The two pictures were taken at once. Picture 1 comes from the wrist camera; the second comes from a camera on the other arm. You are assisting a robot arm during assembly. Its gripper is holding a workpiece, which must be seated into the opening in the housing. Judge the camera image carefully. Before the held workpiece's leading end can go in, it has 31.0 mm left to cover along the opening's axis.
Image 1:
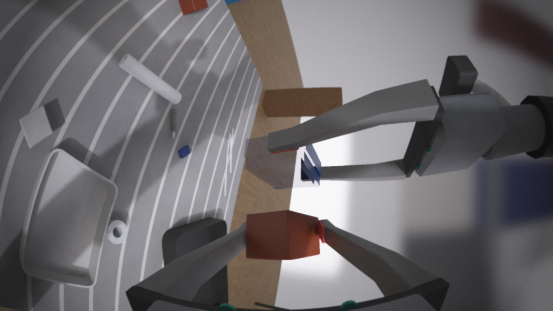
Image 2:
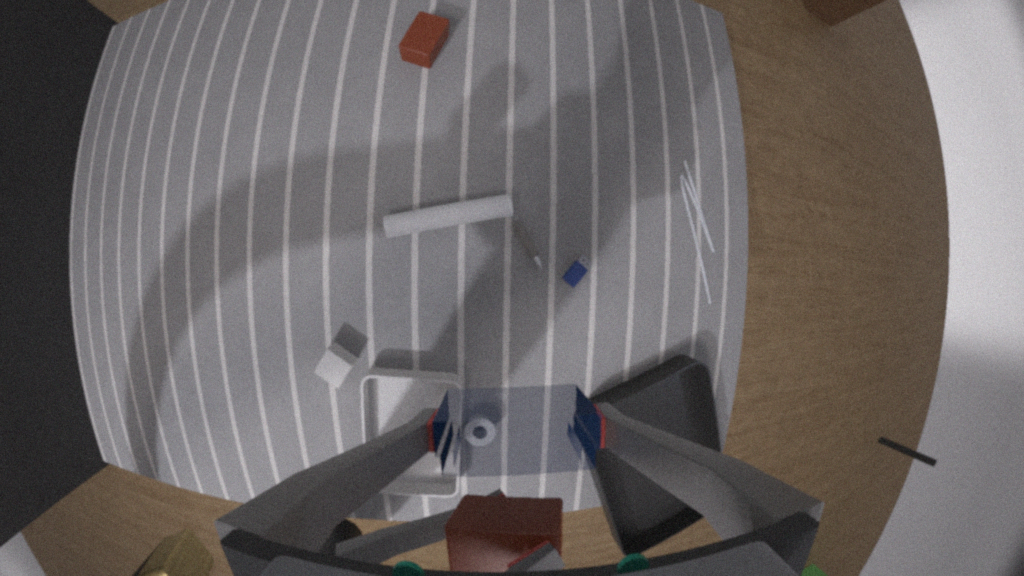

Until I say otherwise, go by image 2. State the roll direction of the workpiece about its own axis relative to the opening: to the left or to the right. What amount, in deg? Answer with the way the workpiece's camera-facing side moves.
left, 10.9°
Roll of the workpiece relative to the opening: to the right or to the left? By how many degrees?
left, 10.9°
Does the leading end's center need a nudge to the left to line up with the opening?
no
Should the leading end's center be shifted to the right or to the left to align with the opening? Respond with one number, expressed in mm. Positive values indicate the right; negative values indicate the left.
5
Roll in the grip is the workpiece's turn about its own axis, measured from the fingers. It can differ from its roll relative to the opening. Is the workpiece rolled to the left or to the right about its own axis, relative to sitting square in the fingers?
left
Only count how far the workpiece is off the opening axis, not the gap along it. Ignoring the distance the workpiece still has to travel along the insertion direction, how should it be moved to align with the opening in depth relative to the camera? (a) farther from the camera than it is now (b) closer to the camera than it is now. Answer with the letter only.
a
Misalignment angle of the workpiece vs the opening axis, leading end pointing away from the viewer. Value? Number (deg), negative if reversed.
4.1
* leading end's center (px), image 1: [285, 216]
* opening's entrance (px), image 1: [286, 179]
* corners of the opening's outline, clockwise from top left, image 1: [252, 170], [299, 166], [314, 185], [277, 187]
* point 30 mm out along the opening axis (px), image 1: [285, 216]
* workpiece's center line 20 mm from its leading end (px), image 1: [285, 243]
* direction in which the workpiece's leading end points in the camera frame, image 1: [-0.01, -0.91, 0.42]
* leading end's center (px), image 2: [506, 512]
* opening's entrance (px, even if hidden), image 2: [516, 452]
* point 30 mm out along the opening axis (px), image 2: [517, 508]
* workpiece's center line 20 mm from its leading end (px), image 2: [508, 546]
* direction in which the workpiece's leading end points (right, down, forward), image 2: [-0.03, -1.00, 0.08]
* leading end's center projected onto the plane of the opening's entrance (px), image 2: [504, 454]
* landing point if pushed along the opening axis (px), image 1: [286, 177]
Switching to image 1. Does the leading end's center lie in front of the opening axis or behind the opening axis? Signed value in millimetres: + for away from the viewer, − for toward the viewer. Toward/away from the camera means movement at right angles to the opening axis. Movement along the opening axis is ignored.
-5
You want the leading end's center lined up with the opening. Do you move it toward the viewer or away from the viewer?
away
